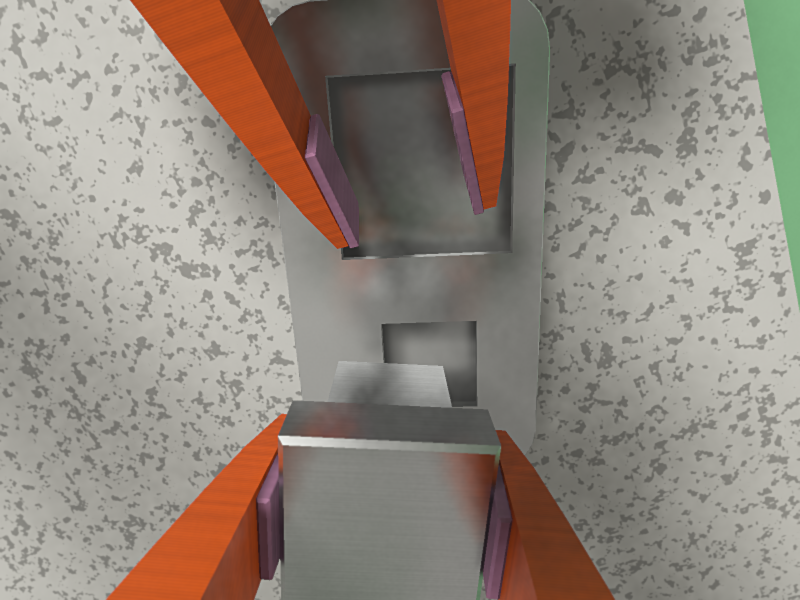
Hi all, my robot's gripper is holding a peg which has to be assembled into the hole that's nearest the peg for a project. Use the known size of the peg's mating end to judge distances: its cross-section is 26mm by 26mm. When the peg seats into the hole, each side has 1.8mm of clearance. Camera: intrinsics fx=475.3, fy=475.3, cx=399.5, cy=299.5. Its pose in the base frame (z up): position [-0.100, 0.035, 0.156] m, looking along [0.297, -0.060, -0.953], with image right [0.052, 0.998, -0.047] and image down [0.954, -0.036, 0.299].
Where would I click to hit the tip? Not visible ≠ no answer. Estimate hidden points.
(388, 408)
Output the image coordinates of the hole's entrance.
(430, 366)
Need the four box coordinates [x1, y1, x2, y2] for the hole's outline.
[380, 320, 477, 408]
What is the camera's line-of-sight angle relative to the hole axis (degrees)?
25°
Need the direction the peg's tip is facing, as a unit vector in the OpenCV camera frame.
[-0.01, -0.29, 0.96]
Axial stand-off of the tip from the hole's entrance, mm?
29.5 mm
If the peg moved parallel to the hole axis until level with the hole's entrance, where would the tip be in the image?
(394, 360)
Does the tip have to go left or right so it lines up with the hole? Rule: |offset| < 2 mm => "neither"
right
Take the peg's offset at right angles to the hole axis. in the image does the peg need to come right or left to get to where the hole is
right
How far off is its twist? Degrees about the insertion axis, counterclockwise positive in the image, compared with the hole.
-6
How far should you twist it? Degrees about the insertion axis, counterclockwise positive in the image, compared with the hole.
+6
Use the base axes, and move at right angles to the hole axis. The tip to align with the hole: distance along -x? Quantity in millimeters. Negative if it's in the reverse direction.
-2.3
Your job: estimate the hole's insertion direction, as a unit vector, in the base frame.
[0.00, 0.00, -1.00]
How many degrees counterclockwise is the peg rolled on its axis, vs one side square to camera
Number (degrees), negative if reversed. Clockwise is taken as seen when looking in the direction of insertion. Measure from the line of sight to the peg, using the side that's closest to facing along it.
-1
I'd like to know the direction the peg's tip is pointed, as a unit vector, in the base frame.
[0.01, -0.06, -1.00]
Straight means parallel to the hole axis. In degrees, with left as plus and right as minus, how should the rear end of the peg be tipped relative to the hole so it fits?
+3°
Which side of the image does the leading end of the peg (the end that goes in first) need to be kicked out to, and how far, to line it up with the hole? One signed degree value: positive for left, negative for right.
-3°
